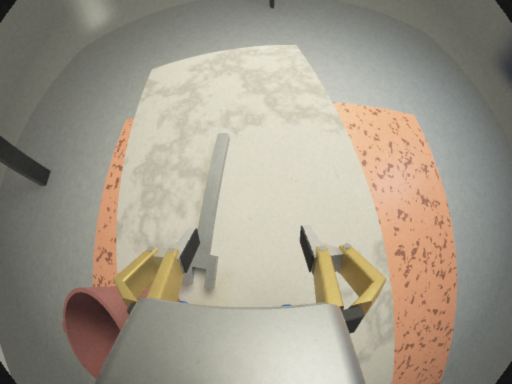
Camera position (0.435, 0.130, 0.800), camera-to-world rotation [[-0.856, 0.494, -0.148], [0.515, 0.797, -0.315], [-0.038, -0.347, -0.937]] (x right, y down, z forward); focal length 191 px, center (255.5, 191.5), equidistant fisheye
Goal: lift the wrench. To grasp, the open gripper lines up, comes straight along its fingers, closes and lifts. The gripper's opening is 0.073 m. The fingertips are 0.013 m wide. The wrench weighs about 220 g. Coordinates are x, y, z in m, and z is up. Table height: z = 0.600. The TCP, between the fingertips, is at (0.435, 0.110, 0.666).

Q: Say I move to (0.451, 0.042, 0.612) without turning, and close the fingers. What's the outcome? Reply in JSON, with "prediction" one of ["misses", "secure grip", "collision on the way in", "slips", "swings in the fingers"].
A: {"prediction": "secure grip"}
